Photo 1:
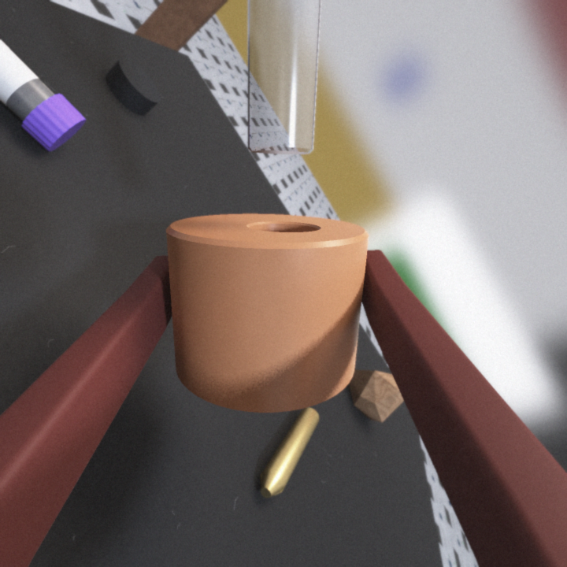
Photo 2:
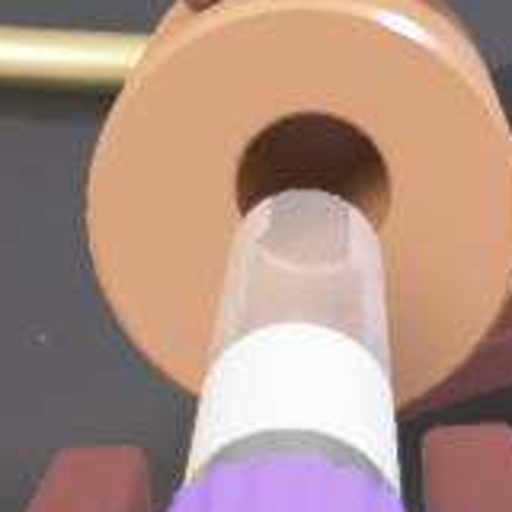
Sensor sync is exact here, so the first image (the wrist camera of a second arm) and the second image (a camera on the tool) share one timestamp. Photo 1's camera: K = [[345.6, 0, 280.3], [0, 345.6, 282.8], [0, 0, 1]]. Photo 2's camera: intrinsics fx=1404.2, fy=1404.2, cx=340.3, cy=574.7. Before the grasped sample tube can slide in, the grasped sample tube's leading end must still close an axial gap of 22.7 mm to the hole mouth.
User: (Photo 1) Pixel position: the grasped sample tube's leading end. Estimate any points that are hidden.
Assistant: (280, 152)
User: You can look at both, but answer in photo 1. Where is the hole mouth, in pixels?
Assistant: (283, 226)
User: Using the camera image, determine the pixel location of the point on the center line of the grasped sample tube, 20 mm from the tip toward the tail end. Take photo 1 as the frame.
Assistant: (282, 79)
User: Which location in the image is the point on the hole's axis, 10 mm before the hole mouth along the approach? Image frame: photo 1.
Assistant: (284, 194)
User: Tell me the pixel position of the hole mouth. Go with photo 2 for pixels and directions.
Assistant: (312, 194)
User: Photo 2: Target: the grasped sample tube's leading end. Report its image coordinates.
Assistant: (305, 262)
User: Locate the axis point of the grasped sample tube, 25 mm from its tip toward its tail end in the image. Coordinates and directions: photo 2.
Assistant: (301, 334)
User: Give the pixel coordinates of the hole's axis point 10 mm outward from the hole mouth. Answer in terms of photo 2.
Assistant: (311, 216)
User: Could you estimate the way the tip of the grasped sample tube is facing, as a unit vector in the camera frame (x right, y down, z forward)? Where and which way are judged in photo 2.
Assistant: [0.00, -0.53, 0.85]
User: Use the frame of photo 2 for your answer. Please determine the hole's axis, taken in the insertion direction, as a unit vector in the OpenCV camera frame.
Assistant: [0.00, -0.53, 0.85]
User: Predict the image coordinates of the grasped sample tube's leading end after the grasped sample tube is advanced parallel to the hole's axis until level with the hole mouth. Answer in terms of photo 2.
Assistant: (308, 209)
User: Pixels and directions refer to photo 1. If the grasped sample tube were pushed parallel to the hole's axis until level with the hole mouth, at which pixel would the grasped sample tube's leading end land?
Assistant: (278, 225)
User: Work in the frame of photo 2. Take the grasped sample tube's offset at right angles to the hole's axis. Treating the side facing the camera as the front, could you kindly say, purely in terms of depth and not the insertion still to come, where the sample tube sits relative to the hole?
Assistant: Behind it
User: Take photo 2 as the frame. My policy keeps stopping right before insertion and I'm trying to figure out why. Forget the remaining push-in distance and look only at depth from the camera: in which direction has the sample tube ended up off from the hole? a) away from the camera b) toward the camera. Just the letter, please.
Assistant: a
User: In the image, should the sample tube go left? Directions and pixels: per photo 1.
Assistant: No
